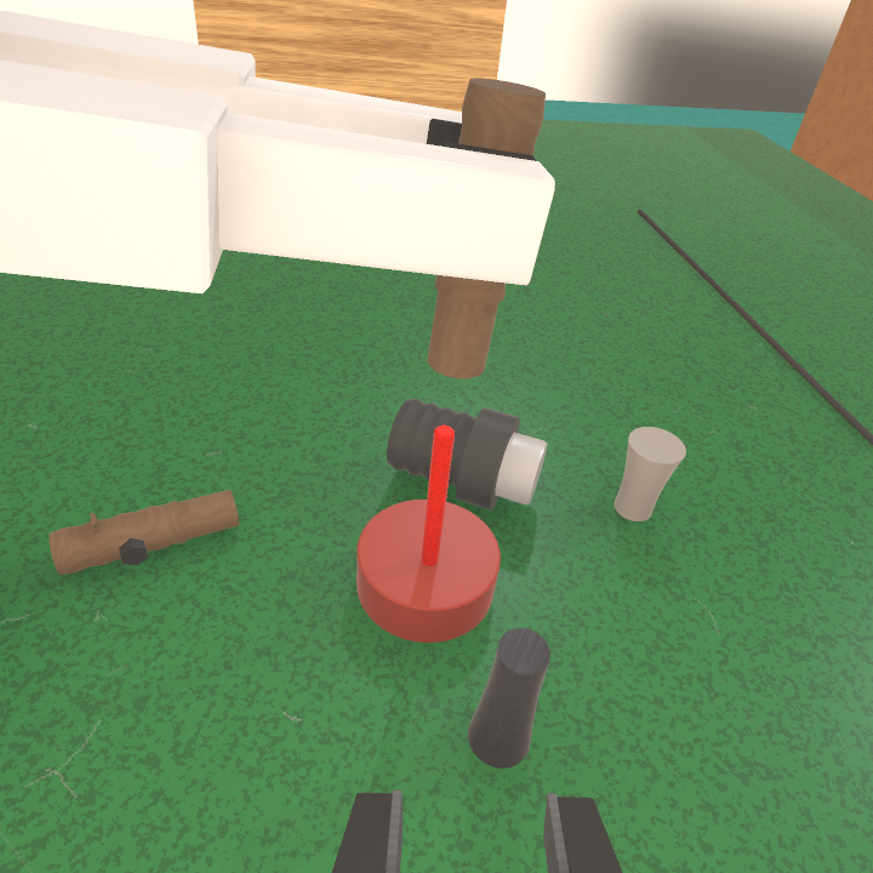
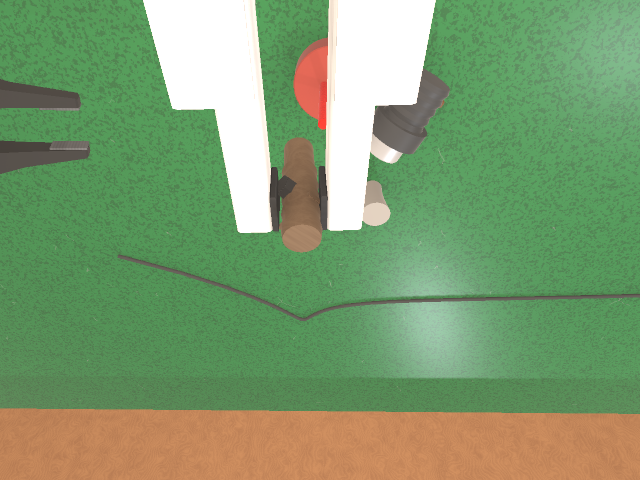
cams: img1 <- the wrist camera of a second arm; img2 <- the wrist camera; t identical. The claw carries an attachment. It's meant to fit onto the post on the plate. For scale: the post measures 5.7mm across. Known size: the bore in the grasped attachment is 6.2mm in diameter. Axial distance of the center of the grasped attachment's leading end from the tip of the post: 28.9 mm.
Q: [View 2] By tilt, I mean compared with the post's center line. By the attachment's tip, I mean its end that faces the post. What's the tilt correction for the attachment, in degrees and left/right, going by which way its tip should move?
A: 4° right
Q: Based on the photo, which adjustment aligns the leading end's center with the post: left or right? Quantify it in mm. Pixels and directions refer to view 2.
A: 11 mm right
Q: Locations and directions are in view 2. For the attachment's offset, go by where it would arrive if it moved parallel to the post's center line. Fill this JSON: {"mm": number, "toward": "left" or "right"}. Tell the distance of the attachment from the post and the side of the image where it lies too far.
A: {"mm": 11, "toward": "left"}
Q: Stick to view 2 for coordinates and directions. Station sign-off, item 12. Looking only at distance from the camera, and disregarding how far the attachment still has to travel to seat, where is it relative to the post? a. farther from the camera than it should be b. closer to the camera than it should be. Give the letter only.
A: b
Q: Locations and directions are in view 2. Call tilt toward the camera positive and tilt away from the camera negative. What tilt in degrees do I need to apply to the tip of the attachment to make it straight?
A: -4°
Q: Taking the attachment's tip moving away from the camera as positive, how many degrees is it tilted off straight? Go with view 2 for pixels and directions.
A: -4°
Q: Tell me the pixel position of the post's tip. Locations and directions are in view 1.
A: (444, 430)
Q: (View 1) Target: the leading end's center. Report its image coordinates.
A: (455, 364)
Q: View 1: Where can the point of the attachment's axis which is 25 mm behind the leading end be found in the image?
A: (475, 260)
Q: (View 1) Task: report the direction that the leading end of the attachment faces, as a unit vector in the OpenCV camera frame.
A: [-0.15, 0.81, 0.57]
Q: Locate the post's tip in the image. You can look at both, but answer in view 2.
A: (323, 124)
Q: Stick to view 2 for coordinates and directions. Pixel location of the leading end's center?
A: (298, 149)
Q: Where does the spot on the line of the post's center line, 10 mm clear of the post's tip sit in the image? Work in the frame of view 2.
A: (323, 133)
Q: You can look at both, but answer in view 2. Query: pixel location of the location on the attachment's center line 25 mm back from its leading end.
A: (299, 183)
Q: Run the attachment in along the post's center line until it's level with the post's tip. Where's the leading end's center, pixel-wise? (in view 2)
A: (301, 122)
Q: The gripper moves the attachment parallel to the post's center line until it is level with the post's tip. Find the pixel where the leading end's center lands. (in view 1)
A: (444, 457)
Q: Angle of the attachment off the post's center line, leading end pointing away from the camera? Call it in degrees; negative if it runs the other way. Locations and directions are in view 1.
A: -5
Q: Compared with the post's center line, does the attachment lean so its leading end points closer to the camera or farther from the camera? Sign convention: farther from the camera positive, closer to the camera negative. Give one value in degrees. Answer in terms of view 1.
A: -5
